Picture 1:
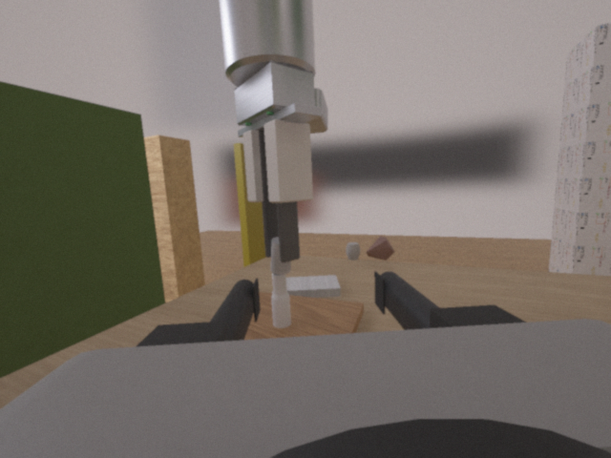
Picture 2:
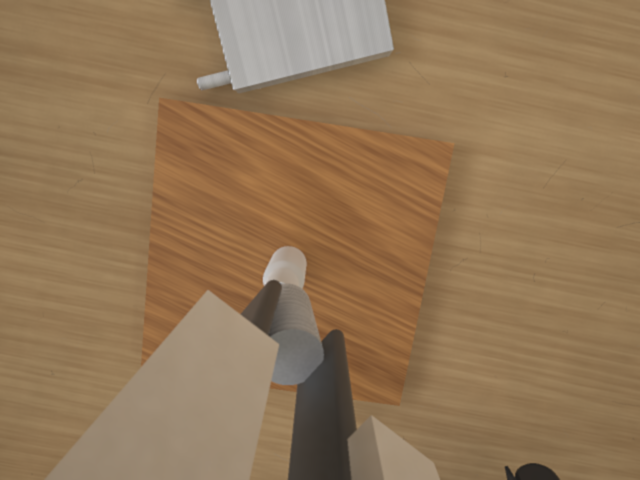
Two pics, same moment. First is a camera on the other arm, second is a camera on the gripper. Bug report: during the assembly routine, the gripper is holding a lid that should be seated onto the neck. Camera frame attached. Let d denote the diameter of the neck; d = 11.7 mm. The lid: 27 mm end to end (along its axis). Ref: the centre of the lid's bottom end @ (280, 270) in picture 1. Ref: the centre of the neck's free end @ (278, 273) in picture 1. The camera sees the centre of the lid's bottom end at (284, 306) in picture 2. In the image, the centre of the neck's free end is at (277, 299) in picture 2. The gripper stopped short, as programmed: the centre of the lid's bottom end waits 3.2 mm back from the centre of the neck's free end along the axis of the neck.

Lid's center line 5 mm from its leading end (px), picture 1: (281, 264)
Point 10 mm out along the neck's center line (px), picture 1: (278, 261)
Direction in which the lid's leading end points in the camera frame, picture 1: [-0.07, 0.95, 0.32]
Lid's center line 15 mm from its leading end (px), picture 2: (287, 332)
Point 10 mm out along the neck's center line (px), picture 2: (274, 310)
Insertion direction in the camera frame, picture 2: [0.00, -0.20, 0.98]
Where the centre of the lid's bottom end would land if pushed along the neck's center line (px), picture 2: (284, 303)
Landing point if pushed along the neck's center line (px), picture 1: (281, 273)
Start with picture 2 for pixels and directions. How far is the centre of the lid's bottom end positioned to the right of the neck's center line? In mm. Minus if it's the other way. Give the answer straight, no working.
2.6
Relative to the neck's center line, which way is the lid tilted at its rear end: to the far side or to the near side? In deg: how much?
6° to the far side
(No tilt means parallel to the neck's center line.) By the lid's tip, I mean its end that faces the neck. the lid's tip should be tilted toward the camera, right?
no
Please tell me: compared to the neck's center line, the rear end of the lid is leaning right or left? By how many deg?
11° right
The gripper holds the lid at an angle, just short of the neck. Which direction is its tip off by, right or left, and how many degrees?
Left, 11 degrees
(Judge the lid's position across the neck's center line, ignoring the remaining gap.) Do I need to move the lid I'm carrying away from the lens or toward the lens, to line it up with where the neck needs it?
I need to move it toward the lens.
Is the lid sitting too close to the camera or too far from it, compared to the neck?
Too far
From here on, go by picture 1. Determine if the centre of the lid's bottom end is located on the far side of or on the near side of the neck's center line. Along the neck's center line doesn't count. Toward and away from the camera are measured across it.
Near side
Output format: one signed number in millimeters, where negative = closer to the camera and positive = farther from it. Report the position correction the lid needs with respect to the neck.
2.1
